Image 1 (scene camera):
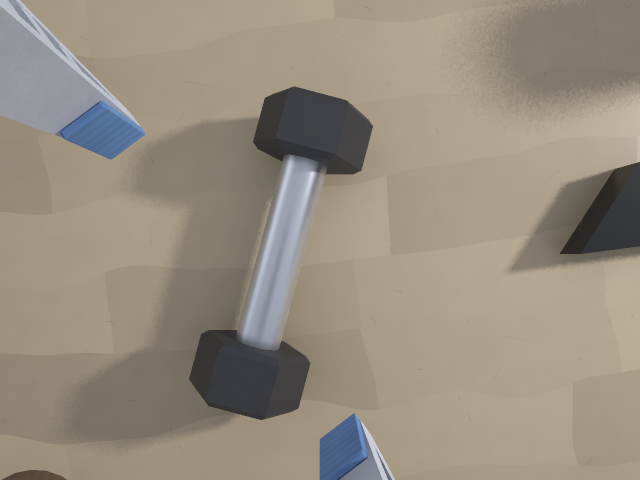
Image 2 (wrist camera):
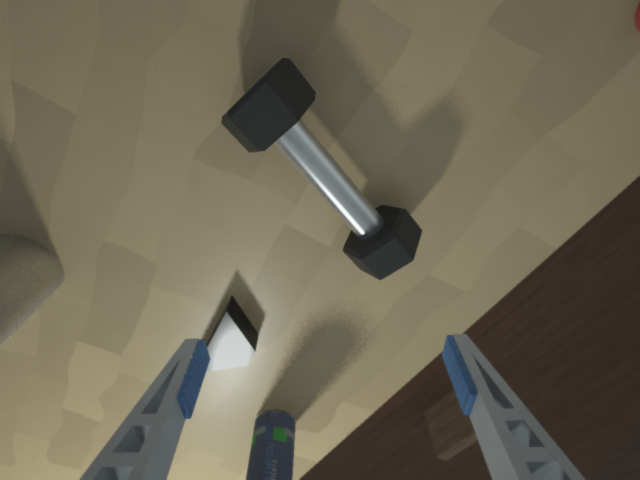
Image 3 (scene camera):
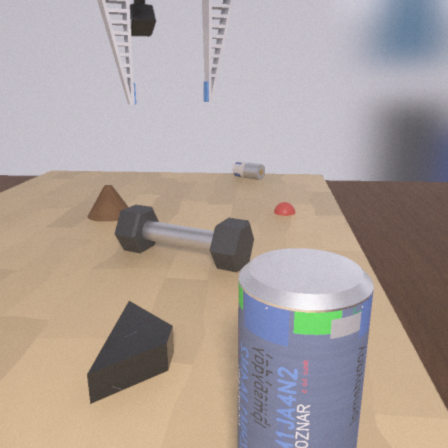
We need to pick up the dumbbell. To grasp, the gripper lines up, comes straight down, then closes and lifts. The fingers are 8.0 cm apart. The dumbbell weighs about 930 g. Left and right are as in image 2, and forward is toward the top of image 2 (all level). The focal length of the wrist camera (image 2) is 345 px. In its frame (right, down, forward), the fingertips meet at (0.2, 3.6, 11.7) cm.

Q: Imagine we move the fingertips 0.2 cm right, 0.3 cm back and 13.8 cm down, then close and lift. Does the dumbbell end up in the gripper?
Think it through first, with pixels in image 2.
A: Open fingertips: (266, 189) and (384, 187)
Their height above the table: 4.1 cm
Way in: clear.
Between the pads: nothing. They close 0.3 cm short of it.
Answer: No

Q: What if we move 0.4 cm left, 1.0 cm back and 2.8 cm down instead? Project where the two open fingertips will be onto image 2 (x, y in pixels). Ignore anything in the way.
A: (221, 312) and (409, 309)

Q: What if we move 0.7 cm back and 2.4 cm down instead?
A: (227, 312) and (422, 309)
